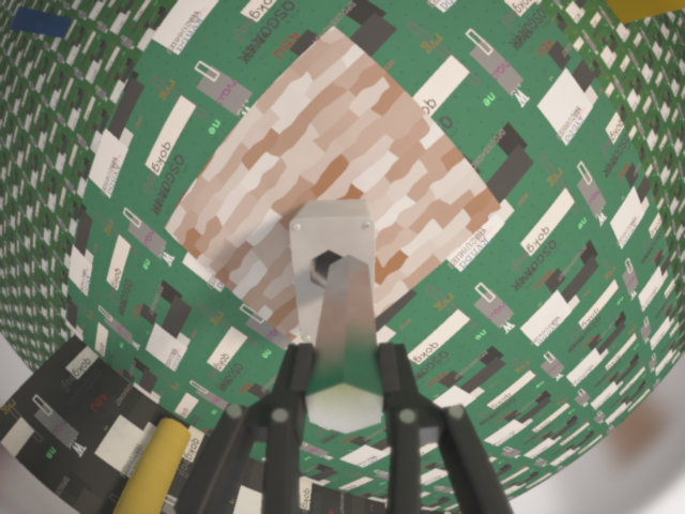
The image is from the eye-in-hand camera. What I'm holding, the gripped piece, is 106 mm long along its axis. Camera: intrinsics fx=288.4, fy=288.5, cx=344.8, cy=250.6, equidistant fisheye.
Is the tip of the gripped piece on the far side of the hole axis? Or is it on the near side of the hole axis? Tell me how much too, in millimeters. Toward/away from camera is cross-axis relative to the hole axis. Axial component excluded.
5 mm to the near side
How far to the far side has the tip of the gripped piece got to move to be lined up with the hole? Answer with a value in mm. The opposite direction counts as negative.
5
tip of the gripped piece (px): (349, 274)
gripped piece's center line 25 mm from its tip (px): (348, 293)
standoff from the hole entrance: 13 mm
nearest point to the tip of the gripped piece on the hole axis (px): (328, 279)
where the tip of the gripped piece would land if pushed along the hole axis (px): (349, 266)
